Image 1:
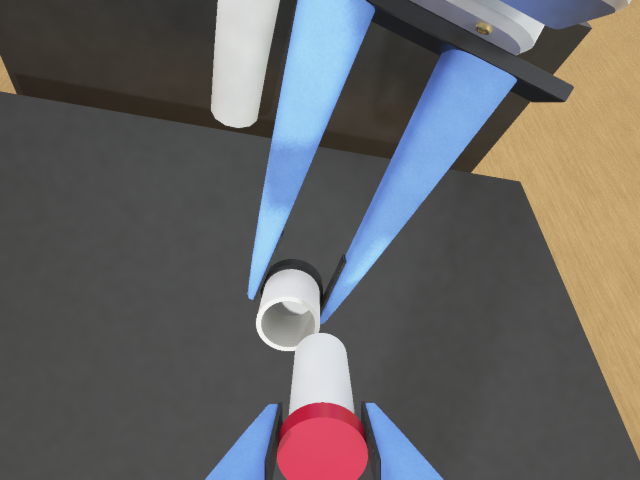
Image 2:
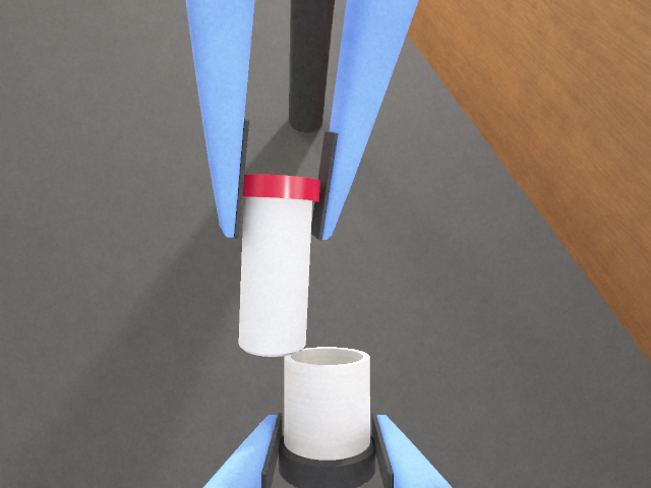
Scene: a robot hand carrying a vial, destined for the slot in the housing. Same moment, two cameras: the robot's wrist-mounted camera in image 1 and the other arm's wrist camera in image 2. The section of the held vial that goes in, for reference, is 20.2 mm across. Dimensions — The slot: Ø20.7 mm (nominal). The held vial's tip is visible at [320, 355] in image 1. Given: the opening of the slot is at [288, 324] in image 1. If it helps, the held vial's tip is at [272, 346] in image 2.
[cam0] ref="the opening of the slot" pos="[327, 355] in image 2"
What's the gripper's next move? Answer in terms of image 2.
Swing the vial's rear end 2.4° left and 6.9° away from the camera, pivoting on its tip. Shift the vial 16.1 mm right and 8.2 mm toward the camera. Then slide it straight in.
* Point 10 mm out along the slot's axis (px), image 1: [286, 340]
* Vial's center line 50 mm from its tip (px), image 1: [322, 454]
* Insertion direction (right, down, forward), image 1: [-0.01, -0.37, 0.93]
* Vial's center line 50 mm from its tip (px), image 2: [279, 180]
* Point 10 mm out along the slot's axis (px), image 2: [327, 320]
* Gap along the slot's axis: 1.3 mm
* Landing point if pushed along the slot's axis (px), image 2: [272, 350]
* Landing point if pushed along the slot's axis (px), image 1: [320, 353]
